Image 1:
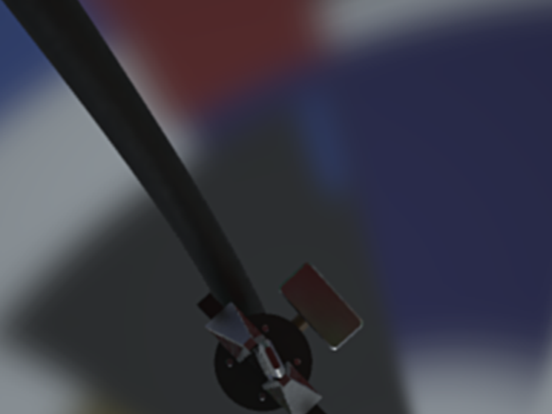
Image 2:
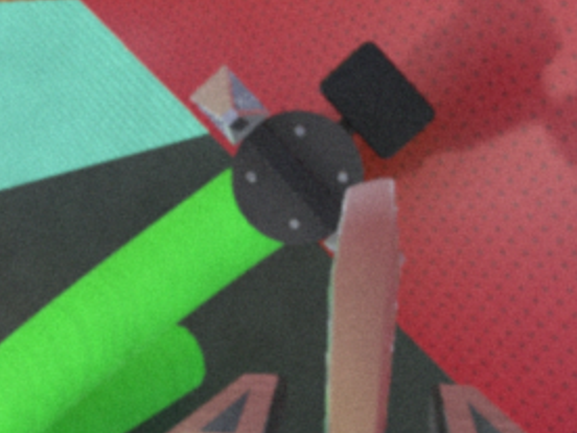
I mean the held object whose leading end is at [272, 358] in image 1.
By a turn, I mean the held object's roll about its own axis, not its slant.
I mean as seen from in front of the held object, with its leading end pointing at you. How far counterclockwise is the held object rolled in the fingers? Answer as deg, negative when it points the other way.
-17
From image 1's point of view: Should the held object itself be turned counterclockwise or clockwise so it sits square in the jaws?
Counterclockwise
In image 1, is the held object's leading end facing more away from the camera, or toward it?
Toward
